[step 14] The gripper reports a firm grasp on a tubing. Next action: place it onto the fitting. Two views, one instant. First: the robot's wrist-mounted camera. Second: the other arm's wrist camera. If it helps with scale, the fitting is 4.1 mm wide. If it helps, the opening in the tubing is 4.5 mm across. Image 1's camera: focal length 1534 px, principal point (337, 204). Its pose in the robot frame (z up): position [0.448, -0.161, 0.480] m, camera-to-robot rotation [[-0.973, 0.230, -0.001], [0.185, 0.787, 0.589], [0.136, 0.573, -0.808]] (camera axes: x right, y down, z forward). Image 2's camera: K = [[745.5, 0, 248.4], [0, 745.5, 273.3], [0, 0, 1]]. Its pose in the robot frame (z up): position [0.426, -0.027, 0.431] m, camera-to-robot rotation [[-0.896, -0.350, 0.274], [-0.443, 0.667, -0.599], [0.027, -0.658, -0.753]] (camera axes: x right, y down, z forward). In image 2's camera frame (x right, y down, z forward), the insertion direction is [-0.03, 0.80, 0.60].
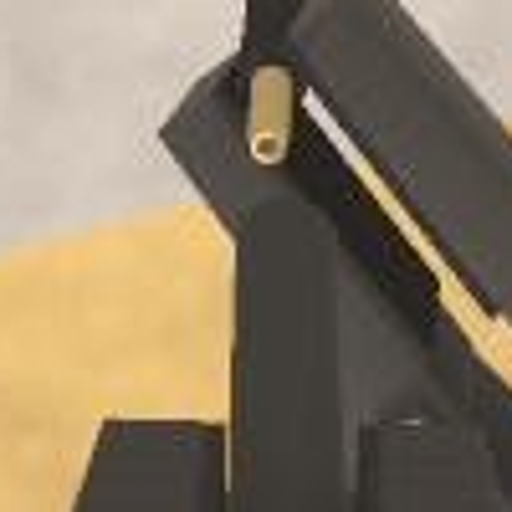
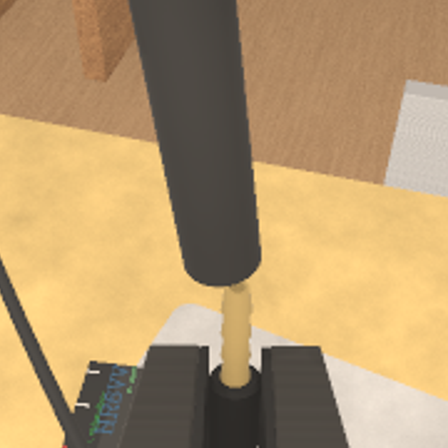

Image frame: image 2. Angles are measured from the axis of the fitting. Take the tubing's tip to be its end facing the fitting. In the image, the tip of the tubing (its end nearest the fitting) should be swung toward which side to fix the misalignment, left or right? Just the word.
left

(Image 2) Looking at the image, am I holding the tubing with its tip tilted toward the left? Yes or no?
No

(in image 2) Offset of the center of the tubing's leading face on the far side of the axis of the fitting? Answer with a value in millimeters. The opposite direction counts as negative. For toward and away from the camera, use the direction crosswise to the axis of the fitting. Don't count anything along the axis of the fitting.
-5.1

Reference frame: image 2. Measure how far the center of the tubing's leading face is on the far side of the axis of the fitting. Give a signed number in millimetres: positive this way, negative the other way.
-5.1

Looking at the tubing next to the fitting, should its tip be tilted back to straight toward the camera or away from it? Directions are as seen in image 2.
Its tip should be tilted back toward the camera.
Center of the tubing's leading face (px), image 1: (285, 234)
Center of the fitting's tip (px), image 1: (267, 147)
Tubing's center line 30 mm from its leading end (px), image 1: (286, 481)
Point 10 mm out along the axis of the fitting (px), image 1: (264, 193)
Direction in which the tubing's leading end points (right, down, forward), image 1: [-0.03, -0.61, 0.79]
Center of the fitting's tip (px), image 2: (237, 287)
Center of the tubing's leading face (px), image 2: (222, 259)
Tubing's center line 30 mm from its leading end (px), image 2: (185, 15)
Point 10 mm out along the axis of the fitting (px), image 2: (238, 220)
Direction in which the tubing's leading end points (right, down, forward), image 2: [0.08, 0.68, 0.73]
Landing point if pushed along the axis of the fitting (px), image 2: (222, 312)
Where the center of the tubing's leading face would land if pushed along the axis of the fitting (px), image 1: (286, 196)

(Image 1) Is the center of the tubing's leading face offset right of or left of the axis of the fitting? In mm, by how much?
Right, 2.0 mm
